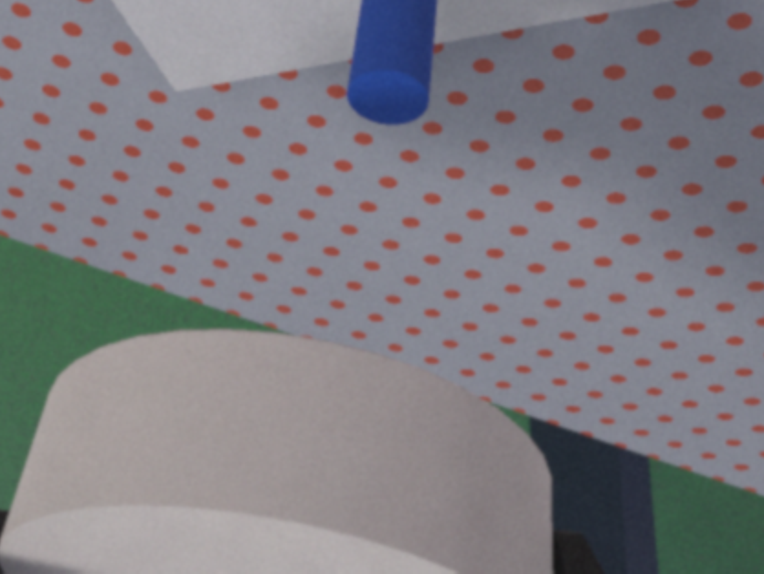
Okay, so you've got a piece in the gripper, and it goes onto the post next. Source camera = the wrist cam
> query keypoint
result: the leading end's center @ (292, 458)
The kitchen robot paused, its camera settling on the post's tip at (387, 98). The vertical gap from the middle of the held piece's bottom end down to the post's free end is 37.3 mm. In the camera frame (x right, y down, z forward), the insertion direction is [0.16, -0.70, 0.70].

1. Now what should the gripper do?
Move the piece 4.5 mm right and 9.3 mm to the near side. Then guide it straight on.
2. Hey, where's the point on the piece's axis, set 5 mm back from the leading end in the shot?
(284, 513)
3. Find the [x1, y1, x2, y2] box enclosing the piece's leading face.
[50, 327, 548, 555]
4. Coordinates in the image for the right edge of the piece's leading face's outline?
(544, 502)
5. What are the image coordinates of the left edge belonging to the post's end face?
(346, 92)
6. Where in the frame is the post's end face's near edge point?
(392, 70)
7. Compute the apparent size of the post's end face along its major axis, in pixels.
83 px
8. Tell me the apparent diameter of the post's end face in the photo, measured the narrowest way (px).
54 px
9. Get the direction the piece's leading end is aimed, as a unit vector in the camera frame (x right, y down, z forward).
[0.16, -0.70, 0.70]
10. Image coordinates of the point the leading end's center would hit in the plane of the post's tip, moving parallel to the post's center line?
(341, 144)
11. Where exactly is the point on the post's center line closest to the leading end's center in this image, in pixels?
(348, 422)
